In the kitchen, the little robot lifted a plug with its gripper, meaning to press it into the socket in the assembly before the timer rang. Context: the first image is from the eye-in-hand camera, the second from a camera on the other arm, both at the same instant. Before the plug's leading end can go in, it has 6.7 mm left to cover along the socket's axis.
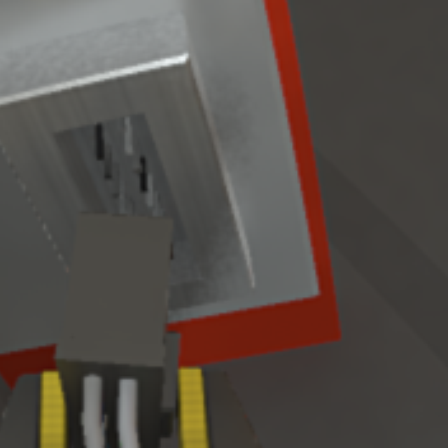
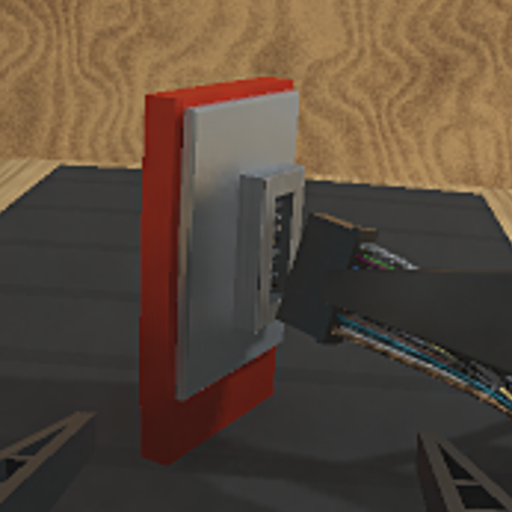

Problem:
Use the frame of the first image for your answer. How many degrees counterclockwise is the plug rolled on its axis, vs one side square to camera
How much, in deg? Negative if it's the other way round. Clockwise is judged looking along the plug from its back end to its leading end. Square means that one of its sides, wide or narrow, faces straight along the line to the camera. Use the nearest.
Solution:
3
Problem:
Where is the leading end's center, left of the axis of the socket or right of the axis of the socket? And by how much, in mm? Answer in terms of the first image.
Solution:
left, 1.1 mm
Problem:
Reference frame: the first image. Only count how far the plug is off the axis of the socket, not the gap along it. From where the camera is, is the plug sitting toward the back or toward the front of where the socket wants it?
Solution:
back
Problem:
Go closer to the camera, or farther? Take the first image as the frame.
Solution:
Closer.
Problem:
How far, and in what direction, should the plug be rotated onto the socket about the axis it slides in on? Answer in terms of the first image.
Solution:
14 degrees counterclockwise
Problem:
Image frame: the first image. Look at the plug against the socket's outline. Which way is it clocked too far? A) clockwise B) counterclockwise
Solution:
A
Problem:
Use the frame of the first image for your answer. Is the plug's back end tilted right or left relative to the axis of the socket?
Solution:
left
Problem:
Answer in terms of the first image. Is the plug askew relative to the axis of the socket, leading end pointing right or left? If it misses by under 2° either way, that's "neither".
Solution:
right
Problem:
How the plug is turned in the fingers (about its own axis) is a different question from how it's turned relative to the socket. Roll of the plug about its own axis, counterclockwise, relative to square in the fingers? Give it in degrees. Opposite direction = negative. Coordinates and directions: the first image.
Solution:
0
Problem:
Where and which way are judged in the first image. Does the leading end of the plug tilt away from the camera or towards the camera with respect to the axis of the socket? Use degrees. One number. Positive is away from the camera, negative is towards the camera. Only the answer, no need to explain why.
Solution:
-8
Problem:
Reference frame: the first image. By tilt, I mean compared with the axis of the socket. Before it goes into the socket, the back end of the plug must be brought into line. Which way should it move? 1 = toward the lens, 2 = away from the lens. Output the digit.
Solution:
1
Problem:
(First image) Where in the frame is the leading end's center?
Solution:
[127, 283]
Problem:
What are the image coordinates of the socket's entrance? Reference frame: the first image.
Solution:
[134, 212]
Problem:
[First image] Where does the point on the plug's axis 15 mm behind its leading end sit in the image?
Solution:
[113, 421]
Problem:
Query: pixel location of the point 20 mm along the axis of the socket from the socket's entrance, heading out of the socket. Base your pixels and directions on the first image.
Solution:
[145, 379]
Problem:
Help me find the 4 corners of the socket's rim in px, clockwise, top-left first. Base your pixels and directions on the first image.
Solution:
[52, 133], [143, 112], [202, 279], [127, 293]
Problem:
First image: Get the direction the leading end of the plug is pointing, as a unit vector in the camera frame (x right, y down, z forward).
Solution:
[0.09, -0.90, 0.42]
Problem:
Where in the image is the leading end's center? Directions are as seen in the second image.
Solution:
[301, 266]
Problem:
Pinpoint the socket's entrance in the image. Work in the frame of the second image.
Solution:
[281, 248]
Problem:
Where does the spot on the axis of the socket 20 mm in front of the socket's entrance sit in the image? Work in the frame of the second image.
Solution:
[354, 264]
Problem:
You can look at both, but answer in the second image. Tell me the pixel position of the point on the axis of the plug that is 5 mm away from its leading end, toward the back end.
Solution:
[317, 273]
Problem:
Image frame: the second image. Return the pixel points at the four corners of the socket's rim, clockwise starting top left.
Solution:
[275, 197], [294, 191], [286, 296], [269, 305]
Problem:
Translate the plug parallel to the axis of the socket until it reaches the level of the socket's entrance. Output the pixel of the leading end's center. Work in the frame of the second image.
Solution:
[277, 260]
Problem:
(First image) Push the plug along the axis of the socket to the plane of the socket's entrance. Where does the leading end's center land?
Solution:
[125, 232]
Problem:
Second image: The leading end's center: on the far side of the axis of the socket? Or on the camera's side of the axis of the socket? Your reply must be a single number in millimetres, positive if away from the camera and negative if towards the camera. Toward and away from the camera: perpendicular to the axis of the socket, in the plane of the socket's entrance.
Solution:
-0.8
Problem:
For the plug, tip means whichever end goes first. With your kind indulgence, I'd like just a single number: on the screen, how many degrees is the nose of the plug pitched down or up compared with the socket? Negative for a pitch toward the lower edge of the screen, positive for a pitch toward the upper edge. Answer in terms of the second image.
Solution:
+9°
